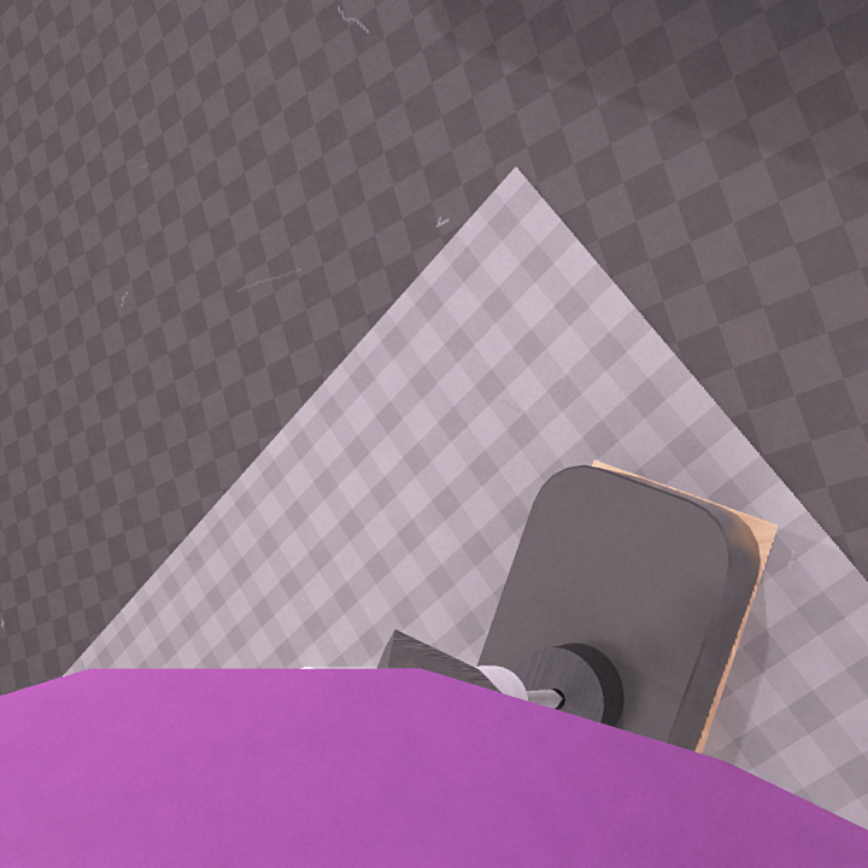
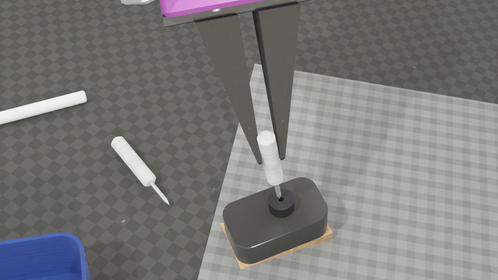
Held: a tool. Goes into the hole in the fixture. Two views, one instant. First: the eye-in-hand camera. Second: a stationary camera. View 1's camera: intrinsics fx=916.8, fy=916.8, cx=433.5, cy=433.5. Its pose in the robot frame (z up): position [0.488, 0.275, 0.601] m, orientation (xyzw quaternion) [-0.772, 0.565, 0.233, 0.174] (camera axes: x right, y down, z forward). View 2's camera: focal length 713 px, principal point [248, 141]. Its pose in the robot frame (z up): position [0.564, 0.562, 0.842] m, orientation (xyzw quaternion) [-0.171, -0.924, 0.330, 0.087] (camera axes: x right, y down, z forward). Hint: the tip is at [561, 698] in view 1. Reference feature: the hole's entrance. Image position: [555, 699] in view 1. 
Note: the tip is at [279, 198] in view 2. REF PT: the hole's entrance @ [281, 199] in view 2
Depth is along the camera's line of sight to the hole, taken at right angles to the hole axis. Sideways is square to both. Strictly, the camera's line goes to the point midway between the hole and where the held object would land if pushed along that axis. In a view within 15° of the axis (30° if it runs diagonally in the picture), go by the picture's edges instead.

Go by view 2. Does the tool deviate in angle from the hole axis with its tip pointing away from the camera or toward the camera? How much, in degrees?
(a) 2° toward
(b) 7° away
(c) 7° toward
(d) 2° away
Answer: d

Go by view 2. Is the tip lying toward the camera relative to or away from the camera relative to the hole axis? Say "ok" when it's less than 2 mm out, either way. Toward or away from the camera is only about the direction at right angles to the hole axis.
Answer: ok

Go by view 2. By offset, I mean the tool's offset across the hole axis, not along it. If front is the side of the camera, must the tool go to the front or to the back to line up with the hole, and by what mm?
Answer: To the front, 1 mm.

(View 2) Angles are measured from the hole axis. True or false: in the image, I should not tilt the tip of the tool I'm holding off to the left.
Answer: False

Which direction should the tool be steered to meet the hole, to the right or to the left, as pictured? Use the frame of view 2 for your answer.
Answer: It should be steered to the right.

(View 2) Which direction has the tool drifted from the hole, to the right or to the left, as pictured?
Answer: It has drifted to the left.
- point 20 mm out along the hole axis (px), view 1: [500, 715]
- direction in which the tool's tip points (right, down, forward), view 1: [0.49, 0.21, 0.84]
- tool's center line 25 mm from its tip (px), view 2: [275, 178]
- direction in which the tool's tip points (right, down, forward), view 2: [0.15, 0.57, 0.81]
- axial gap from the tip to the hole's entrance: 0 mm
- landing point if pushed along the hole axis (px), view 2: [279, 198]
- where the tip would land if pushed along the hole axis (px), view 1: [561, 698]

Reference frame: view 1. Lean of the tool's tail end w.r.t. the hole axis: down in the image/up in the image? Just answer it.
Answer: up

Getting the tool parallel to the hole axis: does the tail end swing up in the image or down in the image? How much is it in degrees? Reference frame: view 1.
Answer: 4° down
